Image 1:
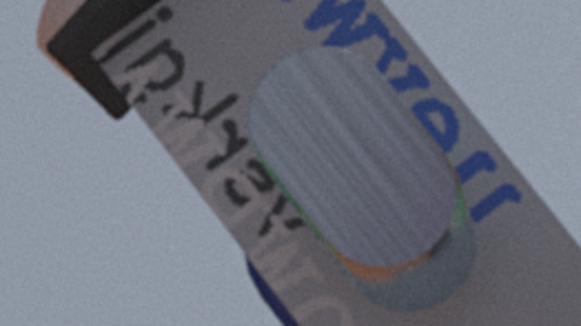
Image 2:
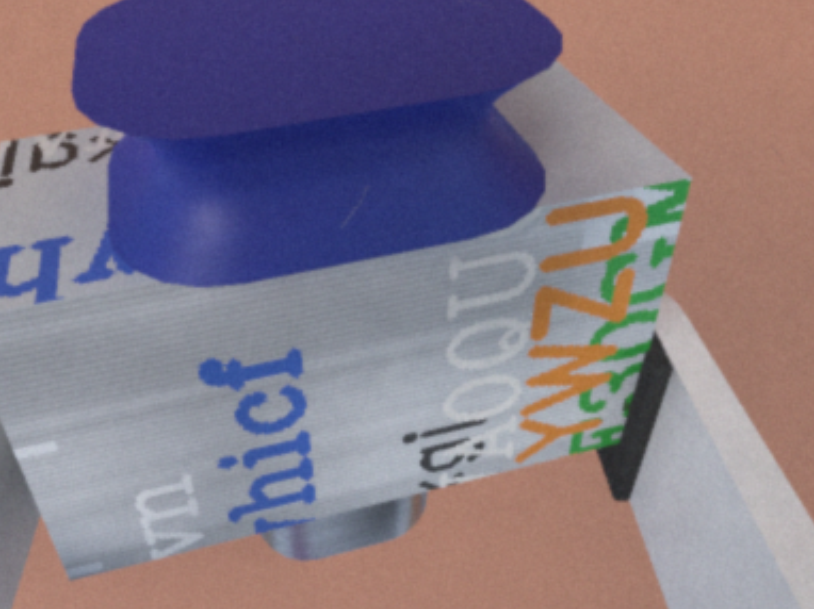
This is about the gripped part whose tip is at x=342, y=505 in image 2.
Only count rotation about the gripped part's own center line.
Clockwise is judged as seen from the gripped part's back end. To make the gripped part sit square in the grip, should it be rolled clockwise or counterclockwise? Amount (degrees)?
Clockwise, 13°

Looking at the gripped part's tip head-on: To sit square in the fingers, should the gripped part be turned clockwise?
No

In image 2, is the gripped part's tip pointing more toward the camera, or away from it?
Away
